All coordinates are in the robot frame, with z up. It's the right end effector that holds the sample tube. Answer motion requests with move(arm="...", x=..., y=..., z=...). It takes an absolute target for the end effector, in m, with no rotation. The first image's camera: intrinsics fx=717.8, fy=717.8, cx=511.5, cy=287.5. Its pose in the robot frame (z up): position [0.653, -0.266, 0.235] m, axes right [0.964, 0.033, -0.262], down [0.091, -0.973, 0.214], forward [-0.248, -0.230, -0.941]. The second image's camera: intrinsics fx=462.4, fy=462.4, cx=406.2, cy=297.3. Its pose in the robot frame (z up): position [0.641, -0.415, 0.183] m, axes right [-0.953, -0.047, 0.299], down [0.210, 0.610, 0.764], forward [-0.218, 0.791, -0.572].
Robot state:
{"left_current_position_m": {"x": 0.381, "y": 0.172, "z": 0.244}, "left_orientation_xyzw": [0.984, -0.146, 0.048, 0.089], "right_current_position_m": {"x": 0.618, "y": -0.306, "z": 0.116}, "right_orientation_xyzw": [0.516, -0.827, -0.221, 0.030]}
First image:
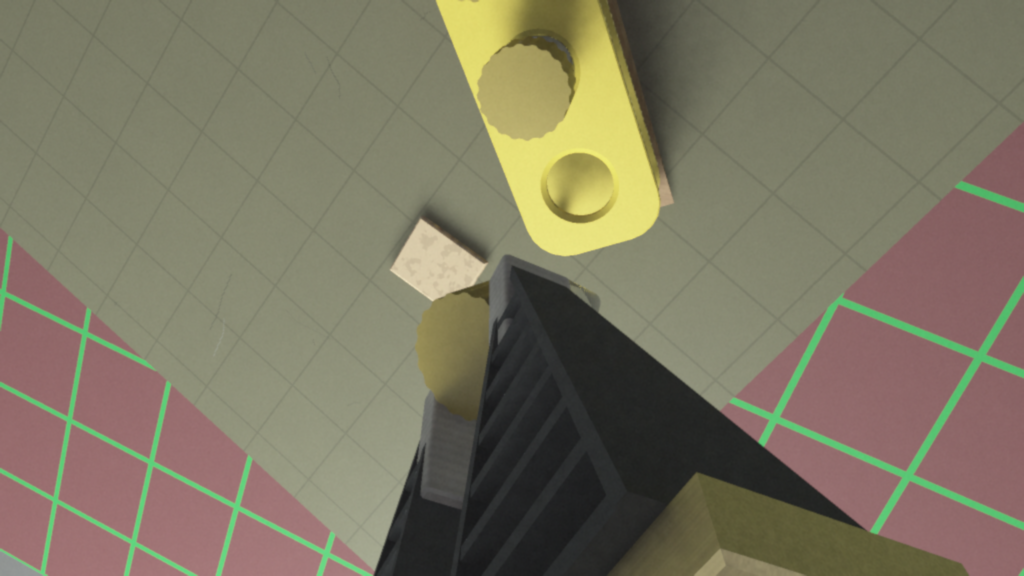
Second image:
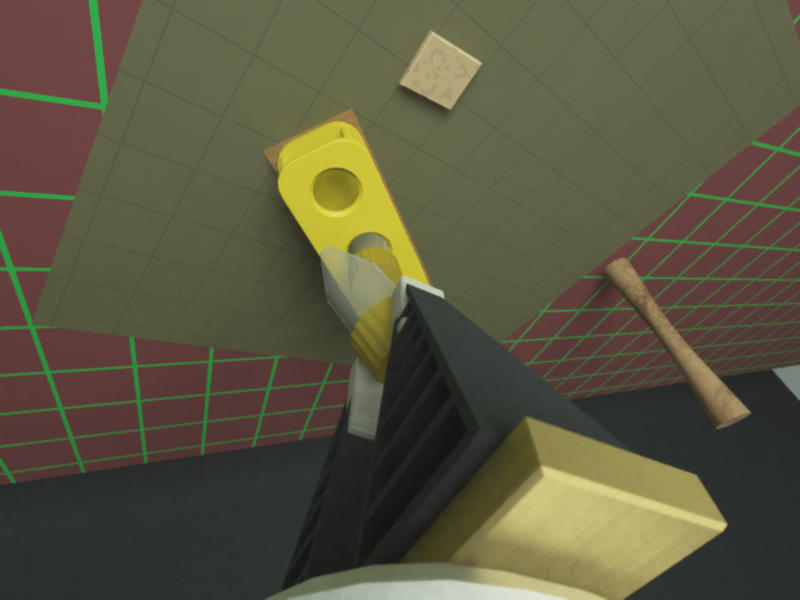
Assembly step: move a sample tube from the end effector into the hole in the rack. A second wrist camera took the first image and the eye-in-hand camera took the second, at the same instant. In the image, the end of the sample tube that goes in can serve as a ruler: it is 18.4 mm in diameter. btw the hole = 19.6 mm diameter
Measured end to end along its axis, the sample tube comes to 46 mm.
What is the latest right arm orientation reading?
[0.516, -0.827, -0.221, 0.030]
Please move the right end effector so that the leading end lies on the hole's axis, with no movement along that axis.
move(arm="right", x=0.610, y=-0.299, z=0.118)
